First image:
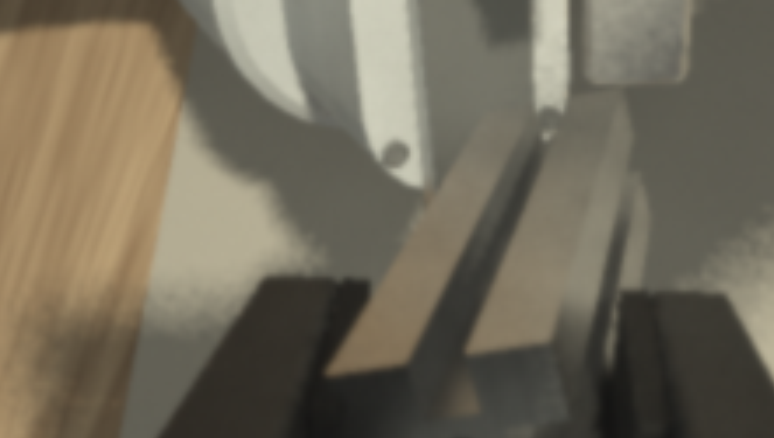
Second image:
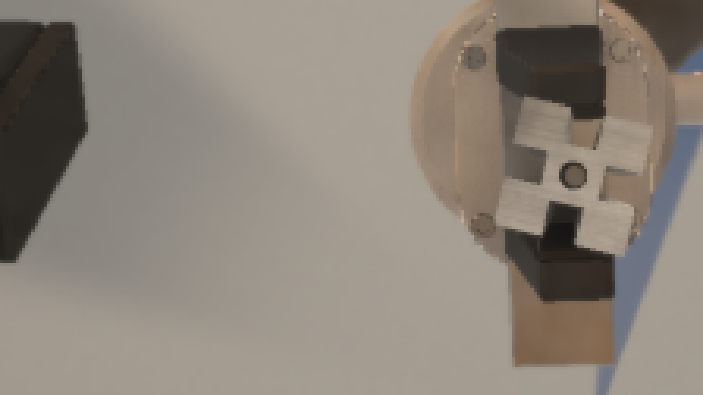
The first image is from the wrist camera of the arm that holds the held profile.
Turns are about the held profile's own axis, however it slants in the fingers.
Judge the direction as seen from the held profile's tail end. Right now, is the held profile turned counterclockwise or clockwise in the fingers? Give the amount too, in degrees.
15.7° counterclockwise
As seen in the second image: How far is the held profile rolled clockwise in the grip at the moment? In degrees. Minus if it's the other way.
15.7
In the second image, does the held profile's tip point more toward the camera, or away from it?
toward
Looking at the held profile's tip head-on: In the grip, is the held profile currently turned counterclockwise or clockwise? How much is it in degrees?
15.7° clockwise
